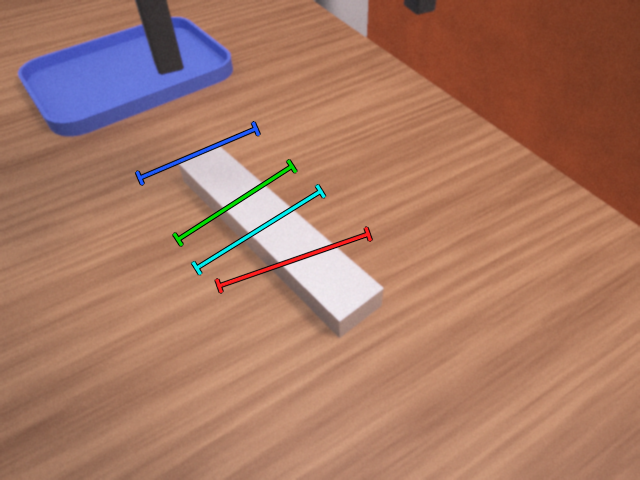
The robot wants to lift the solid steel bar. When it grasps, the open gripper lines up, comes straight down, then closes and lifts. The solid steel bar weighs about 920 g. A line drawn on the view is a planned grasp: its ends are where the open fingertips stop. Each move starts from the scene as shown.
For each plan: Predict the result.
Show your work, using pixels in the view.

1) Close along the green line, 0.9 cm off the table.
Open fingertips: (178, 239) and (291, 166)
Way in: clear.
The fingers overlap it by 0.9 cm from their tips.
Width at the pads: 3.4 cm
Once gripped, the pads press on it head-on.
Weight: about 920 g
Center of mass: (269, 227), 3.6 cm horizontally from the middle of where it's gripped
That's more twist than the pads can resist.
Answer: It swings in the fingers, since they grip too far from its center of mass.

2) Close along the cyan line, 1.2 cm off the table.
Open fingertips: (196, 268) and (320, 191)
Way in: clear.
The fingers overlap it by 0.6 cm from their tips.
Width at the pads: 3.4 cm
Once gripped, the pads press on it head-on.
Weight: about 920 g
Center of mass: (269, 227), 0.1 cm horizontally from the middle of where it's gripped
The pads can hold that.
Answer: It's held firmly, and lifts cleanly.
